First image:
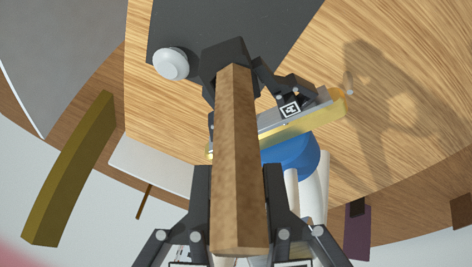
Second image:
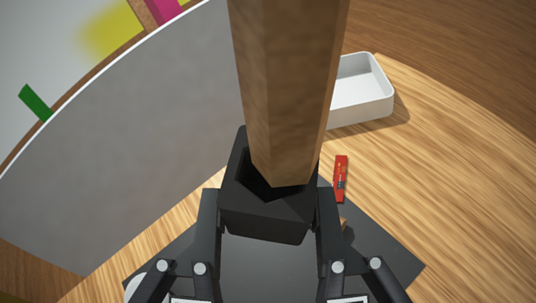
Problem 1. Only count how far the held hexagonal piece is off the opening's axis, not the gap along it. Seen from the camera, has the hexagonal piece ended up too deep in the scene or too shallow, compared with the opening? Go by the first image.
Too shallow
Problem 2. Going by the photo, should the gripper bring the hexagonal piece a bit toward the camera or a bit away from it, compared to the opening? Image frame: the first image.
A bit away from the camera, 5.7 mm.
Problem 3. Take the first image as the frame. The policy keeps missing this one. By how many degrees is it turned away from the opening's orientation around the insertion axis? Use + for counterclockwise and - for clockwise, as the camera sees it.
-15°
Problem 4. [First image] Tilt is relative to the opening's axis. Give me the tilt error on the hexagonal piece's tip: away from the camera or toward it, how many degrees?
Toward the camera, 3°
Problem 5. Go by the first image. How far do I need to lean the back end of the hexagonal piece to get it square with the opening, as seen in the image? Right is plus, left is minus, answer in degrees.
2°
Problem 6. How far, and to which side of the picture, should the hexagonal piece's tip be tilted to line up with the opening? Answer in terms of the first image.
2° to the left
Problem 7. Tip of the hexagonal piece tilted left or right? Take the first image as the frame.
Right
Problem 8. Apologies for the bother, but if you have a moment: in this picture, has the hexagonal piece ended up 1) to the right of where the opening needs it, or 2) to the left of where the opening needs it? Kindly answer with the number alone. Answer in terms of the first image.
1
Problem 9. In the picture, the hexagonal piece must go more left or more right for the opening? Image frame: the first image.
More left
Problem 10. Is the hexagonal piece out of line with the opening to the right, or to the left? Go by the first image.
right
